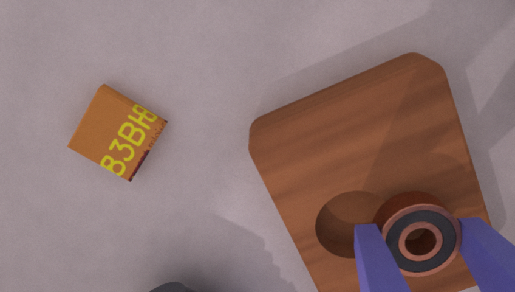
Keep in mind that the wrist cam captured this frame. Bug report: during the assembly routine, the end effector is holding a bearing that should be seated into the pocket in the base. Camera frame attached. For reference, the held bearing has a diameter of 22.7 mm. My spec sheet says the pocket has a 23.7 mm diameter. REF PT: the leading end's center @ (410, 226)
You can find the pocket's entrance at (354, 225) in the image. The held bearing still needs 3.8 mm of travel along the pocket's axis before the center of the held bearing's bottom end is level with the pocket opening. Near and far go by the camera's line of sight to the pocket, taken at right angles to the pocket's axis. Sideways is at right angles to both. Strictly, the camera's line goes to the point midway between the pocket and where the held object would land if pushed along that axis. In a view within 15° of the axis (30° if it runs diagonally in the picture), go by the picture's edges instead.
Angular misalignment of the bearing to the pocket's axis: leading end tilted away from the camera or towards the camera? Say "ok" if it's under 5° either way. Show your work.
Leading end at (410, 226)
10 mm back along its center line: (422, 244)
If it were straight, that would be at (422, 246)
The difference has a component of 1.9 px towards the camera
At about 3.04 px/mm, that's 1.9 / 3.04 = 0.6 mm
Its rear end leans asin(0.6 / 10) = 3° that way, so its leading end points away from the camera
Answer: ok
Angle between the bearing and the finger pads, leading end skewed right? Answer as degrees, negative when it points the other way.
1
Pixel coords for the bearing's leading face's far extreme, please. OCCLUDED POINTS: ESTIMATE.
(424, 257)
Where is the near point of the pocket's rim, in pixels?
(338, 194)
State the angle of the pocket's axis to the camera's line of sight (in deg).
34°
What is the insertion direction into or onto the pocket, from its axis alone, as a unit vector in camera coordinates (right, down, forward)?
[0.00, -0.37, 0.93]
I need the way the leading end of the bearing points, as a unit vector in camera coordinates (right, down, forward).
[0.02, -0.31, 0.95]
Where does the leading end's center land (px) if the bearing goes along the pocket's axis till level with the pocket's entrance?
(406, 219)
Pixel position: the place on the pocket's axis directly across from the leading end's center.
(356, 232)
